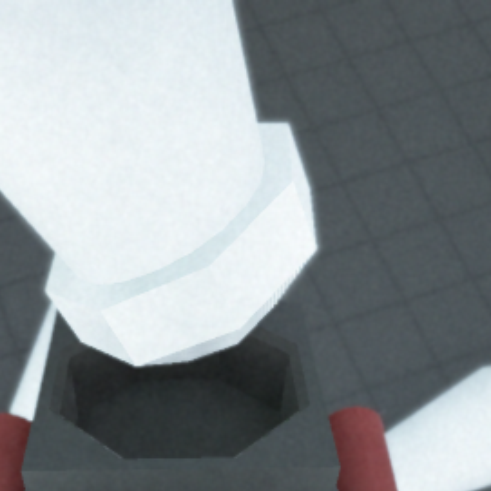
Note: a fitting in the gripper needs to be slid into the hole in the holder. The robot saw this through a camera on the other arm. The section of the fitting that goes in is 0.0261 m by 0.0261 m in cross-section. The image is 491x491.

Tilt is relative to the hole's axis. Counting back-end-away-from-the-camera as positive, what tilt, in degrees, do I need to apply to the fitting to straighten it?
6 degrees
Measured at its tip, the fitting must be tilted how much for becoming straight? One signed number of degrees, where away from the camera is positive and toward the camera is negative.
-6°
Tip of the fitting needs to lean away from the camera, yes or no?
No
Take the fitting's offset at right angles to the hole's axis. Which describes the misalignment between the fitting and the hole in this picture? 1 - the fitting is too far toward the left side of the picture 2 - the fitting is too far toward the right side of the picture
2
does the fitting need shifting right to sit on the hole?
no
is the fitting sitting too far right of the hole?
yes
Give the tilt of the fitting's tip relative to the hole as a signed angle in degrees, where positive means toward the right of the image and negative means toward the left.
+25°
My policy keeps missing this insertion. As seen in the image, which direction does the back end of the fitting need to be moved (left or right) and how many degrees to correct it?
Right, 25 degrees
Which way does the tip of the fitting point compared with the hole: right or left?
Right
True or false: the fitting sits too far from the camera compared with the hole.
True
